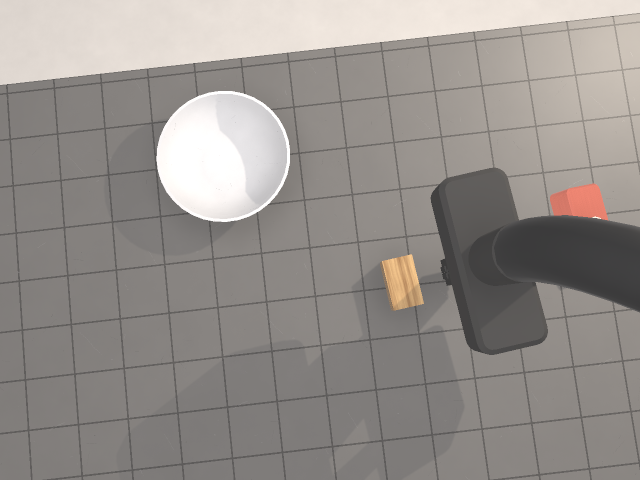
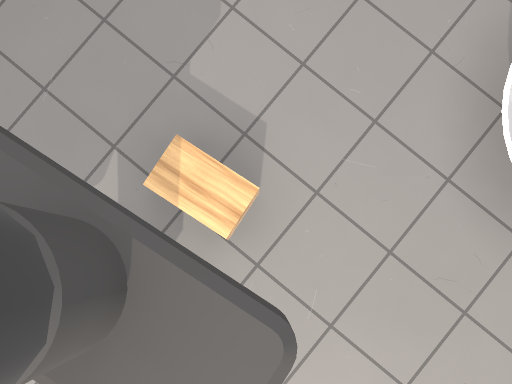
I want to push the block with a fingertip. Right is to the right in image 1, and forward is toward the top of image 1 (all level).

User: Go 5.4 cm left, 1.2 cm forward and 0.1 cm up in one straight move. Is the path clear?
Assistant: No.
